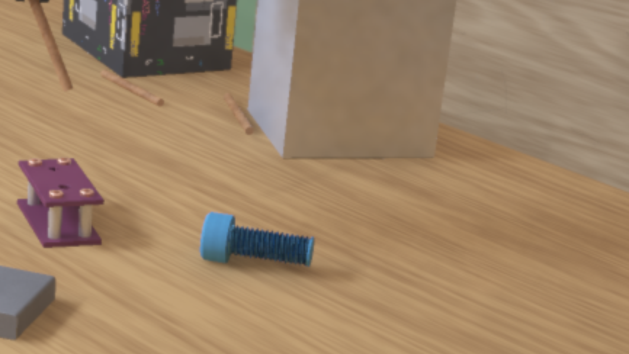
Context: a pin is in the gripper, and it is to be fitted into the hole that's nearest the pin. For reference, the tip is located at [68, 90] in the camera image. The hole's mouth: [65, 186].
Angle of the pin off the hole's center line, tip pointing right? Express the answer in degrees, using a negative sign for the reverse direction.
24.1
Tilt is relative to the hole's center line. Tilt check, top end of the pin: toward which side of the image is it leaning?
Left
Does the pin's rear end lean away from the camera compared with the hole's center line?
yes
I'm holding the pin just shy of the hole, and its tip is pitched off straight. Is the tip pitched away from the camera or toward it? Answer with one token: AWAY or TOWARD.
TOWARD
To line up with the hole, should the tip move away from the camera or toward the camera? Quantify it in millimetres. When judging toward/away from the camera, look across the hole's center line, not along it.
6.1 mm toward
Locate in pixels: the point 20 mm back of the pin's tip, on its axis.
[49, 40]
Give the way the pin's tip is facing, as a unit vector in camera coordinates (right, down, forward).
[0.36, 0.92, 0.18]
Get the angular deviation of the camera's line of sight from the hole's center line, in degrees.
69.2
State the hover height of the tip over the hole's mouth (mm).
37.1
